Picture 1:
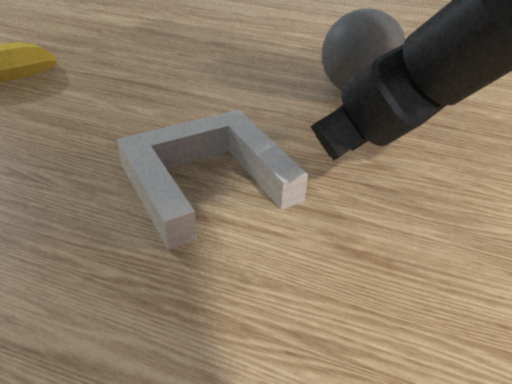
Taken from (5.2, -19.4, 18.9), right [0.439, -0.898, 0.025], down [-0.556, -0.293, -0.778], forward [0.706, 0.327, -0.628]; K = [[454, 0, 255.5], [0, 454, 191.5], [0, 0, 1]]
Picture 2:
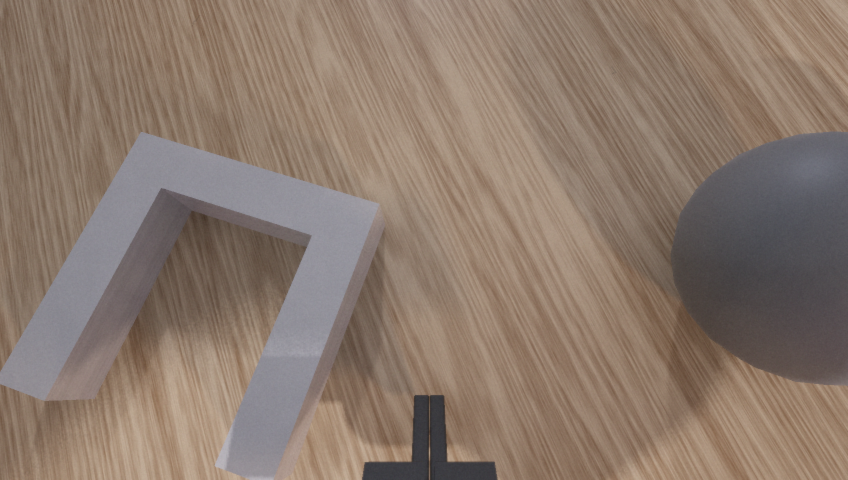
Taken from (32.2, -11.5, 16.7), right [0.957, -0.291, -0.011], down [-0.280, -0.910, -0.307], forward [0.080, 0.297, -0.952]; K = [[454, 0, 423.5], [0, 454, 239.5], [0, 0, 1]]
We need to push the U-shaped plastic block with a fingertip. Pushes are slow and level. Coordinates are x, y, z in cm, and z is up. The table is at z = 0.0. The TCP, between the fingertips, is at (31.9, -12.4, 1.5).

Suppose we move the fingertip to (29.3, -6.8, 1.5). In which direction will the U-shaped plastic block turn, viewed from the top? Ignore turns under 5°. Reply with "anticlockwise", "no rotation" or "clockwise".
anticlockwise
